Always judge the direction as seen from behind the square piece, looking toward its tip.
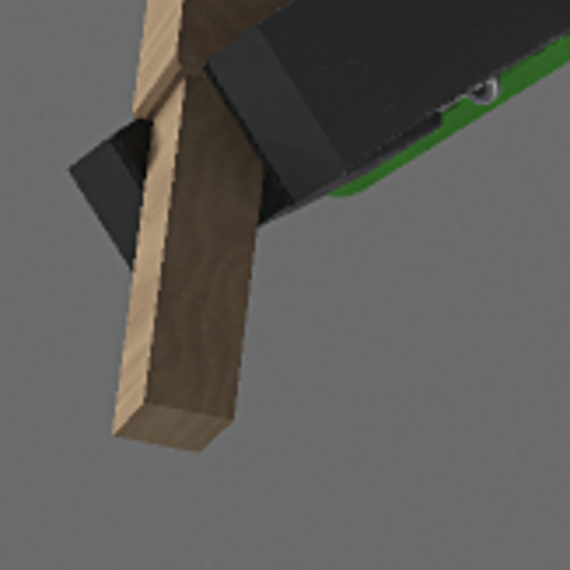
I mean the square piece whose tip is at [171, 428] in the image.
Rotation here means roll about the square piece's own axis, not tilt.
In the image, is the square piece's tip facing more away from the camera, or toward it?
Toward
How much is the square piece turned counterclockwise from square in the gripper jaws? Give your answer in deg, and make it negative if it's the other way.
-16
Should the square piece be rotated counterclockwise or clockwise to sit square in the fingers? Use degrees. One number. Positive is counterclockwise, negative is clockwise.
16
